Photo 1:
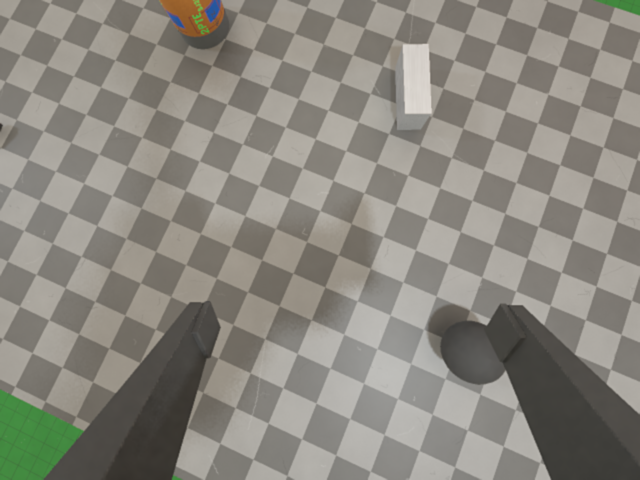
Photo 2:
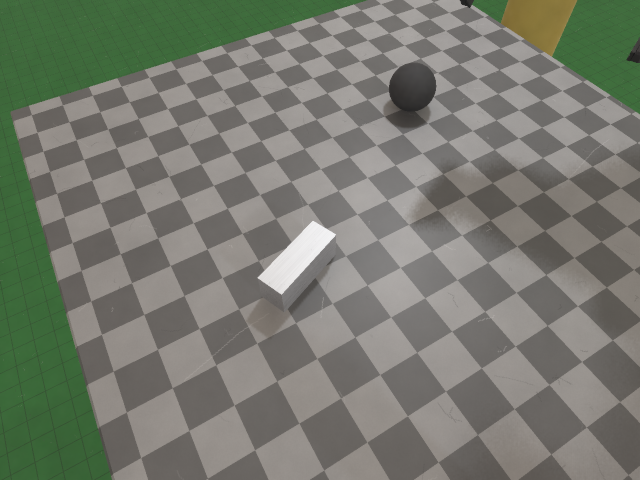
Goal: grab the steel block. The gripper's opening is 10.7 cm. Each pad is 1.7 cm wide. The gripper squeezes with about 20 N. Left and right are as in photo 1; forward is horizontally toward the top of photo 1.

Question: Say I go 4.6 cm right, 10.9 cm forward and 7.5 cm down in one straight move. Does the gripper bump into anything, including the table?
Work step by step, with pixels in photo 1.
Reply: Path of the gripper's tip: [352, 315] to [406, 139]
Height above the table: 13.9 cm to 6.3 cm
Nothing is in the way.
Answer: No
